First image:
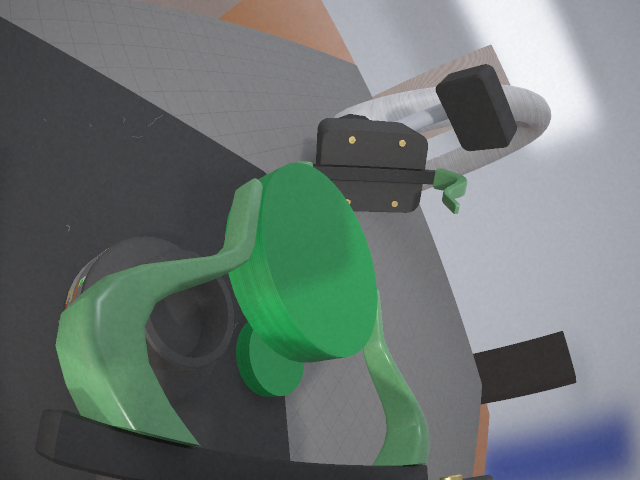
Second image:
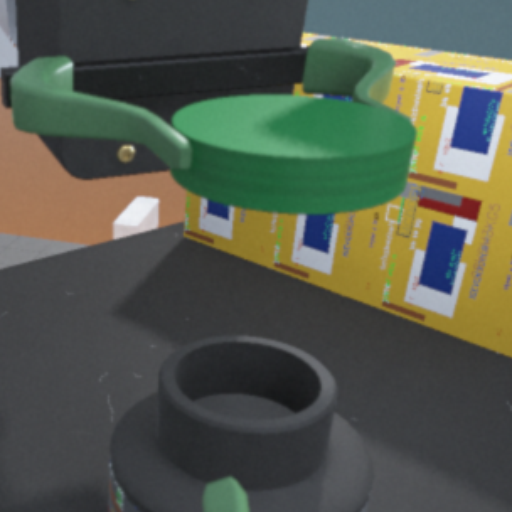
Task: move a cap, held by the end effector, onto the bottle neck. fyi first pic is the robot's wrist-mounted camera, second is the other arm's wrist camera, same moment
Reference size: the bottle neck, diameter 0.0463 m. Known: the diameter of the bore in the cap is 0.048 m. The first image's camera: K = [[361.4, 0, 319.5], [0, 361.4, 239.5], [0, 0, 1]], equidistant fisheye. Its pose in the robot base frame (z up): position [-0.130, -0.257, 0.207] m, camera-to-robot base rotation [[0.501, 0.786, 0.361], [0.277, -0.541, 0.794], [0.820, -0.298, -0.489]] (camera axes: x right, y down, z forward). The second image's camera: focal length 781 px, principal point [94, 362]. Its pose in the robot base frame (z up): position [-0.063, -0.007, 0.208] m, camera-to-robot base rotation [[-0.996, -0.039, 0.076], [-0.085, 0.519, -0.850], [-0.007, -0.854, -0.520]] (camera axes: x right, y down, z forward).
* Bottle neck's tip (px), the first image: [191, 307]
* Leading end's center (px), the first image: [295, 267]
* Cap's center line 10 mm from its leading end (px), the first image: [325, 257]
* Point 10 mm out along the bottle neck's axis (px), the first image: [207, 302]
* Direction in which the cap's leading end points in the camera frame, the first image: [-0.82, 0.30, 0.49]
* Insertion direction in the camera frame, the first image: [-0.82, 0.30, 0.49]
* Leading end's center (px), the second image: [284, 174]
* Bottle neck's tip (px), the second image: [246, 377]
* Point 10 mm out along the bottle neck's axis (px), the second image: [250, 344]
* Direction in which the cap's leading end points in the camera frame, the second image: [0.01, 0.85, 0.52]
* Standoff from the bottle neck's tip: 53.7 mm
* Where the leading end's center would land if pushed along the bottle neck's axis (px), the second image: [260, 374]
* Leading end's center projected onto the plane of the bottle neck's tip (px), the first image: [182, 304]

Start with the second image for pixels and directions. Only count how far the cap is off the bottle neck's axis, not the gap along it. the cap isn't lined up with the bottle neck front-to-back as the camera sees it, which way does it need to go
forward, toward the camera

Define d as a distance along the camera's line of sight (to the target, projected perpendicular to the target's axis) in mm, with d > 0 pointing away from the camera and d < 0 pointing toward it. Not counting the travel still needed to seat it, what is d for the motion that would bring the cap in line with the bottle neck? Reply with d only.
-2.5

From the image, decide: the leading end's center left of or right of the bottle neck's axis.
Right

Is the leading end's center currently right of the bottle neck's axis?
Yes

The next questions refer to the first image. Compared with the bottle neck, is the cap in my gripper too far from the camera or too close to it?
It's too close to the camera.
